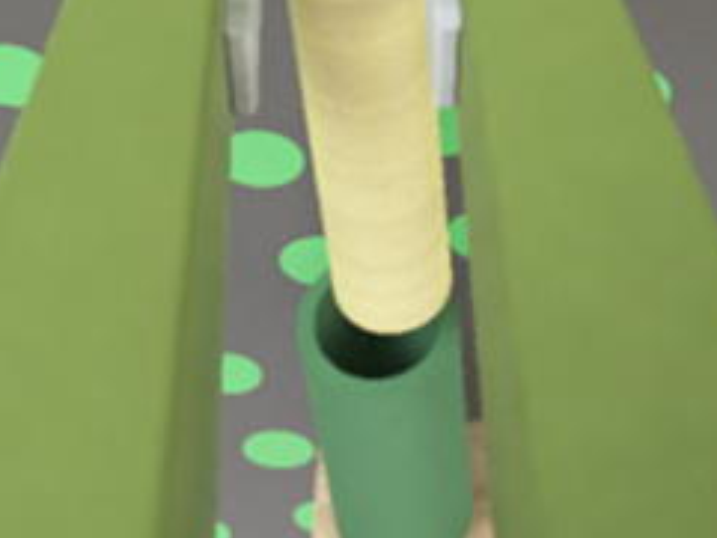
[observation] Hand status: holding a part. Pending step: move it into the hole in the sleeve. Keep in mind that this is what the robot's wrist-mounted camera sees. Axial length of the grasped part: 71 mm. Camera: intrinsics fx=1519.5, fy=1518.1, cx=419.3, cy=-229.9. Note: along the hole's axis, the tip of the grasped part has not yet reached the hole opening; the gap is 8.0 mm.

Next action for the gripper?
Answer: Swing the part's back end 2.5° towards the camera, pivoting on its tip. Move the part 1.9 mm left and 1.2 mm away from the camera. Then slide it straight in.
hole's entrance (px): (377, 320)
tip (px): (392, 280)
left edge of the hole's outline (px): (313, 330)
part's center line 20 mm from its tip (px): (374, 134)
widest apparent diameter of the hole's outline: 129 px
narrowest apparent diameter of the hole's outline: 115 px
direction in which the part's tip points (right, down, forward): [0.06, 0.80, 0.59]
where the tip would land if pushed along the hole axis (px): (398, 328)
